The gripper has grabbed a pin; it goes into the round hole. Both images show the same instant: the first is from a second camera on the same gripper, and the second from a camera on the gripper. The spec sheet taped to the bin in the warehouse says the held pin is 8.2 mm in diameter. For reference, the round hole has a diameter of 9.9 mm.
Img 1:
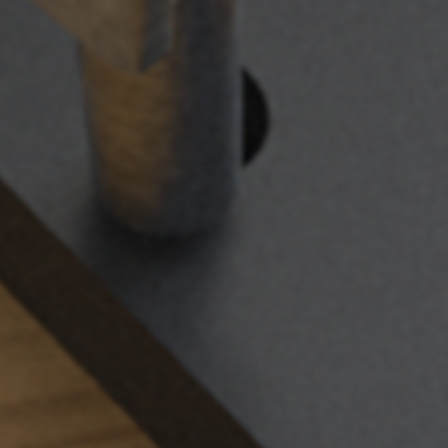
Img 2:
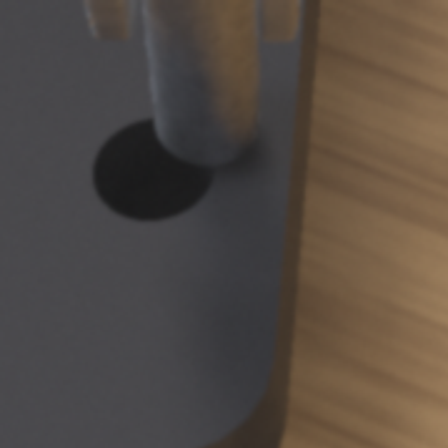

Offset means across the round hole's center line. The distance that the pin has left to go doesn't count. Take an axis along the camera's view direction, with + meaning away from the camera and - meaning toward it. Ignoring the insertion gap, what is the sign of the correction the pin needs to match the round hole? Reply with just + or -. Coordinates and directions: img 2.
-
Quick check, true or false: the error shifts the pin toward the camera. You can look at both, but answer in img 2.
False
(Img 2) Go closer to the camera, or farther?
Closer.
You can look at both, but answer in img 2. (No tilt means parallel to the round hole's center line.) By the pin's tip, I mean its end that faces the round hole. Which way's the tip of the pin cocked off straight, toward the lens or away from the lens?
Away
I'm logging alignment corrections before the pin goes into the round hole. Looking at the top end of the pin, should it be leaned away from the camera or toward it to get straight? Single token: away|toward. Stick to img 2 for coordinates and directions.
away
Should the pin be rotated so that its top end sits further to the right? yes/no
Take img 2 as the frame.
no
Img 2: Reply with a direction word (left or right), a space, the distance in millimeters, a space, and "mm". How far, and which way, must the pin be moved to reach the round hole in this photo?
left 5.0 mm
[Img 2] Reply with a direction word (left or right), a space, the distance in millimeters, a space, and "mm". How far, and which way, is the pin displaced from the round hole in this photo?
right 5.0 mm
